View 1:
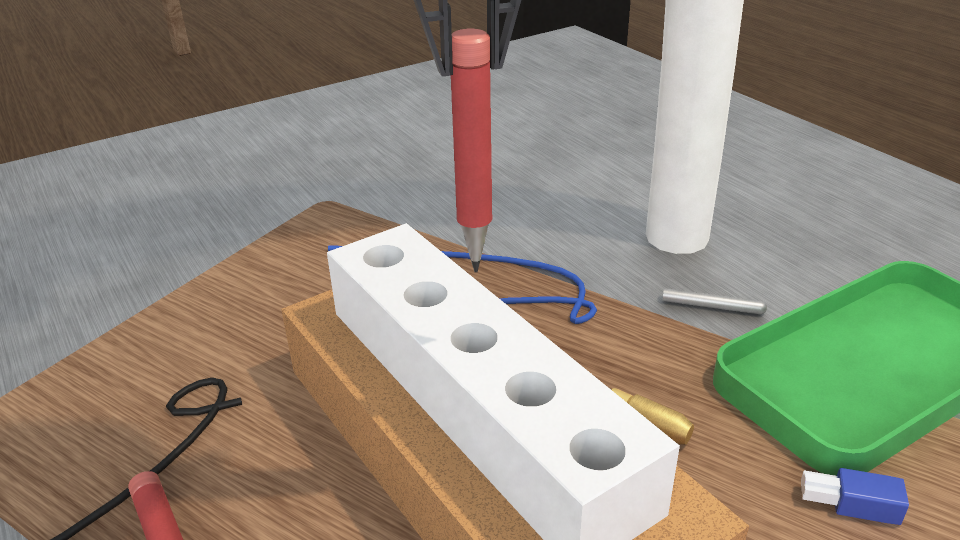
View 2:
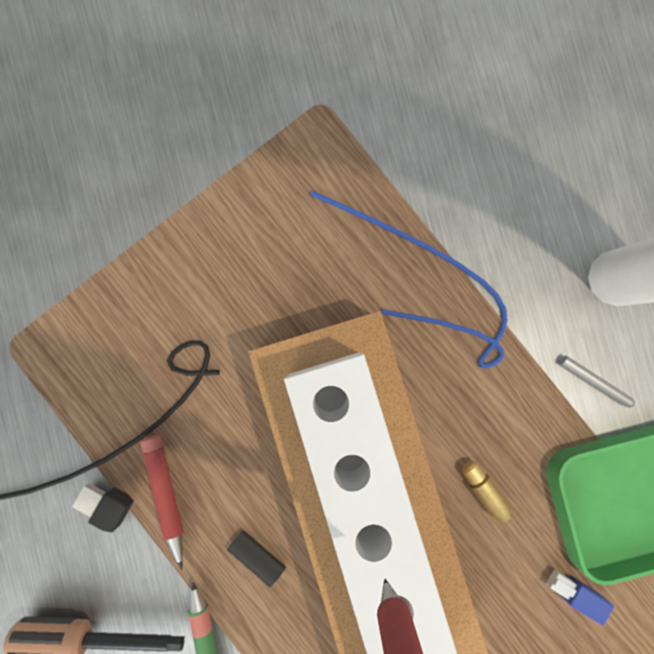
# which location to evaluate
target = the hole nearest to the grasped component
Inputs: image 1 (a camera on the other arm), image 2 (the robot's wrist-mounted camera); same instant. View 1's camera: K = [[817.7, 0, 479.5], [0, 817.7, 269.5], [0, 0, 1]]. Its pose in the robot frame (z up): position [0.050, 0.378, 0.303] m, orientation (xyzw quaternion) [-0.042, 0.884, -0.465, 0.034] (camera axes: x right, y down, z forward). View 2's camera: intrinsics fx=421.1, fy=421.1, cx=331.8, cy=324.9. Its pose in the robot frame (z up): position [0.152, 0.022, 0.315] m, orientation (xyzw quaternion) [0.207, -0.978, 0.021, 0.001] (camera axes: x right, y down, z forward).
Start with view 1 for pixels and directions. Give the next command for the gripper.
It's lined up and straight, so slide it straight in.
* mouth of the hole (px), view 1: (474, 337)
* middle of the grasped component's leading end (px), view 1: (476, 271)
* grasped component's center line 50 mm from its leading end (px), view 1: (472, 158)
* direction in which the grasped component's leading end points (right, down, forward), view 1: [0.02, 0.82, 0.56]
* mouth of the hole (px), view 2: (373, 543)
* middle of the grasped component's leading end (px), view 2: (385, 579)
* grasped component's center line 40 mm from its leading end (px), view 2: (400, 641)
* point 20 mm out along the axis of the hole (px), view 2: (378, 562)
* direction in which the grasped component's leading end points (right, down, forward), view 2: [-0.01, 0.04, 1.00]
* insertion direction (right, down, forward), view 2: [-0.01, 0.04, 1.00]
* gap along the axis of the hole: 34.0 mm
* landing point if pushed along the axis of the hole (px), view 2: (376, 544)
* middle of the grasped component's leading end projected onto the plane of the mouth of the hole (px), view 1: (477, 337)
